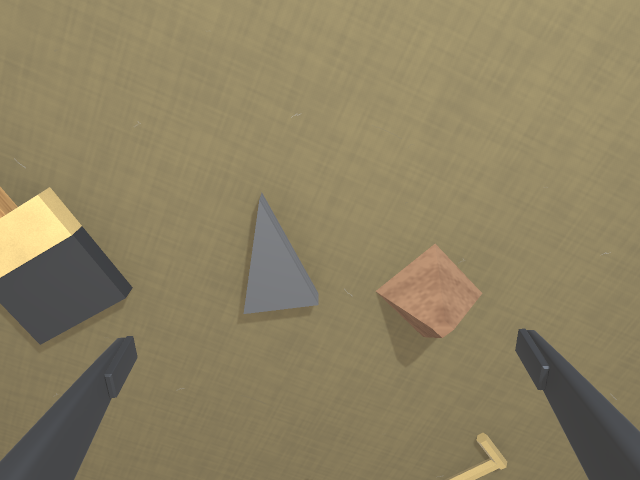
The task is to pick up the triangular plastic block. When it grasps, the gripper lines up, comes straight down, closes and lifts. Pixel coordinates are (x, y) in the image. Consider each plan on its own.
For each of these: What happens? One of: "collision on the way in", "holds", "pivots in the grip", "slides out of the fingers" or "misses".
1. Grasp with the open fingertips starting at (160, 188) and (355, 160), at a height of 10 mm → misses
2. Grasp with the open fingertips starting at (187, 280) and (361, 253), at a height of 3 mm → holds
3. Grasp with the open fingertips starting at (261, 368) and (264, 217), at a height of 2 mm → collision on the way in
